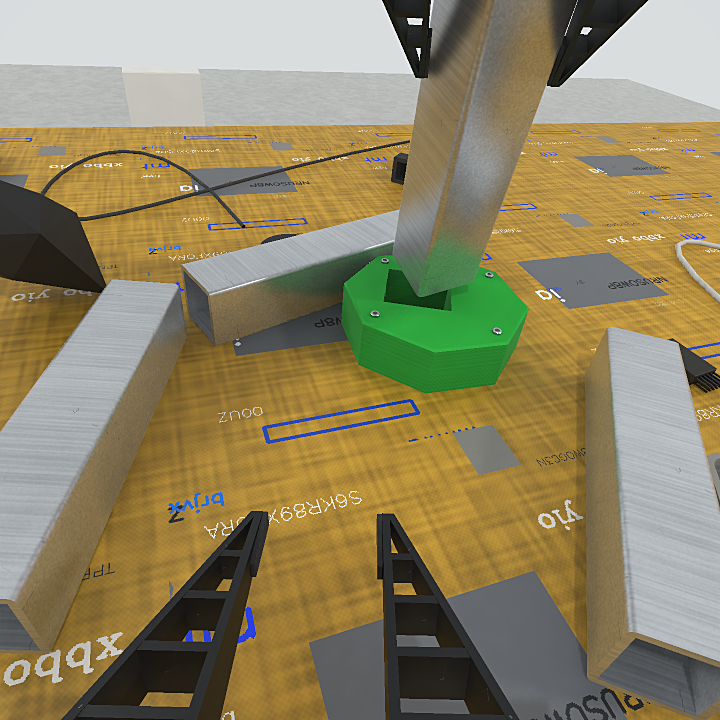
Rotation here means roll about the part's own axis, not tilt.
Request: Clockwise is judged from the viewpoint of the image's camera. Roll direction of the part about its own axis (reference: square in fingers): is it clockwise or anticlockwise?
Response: anticlockwise
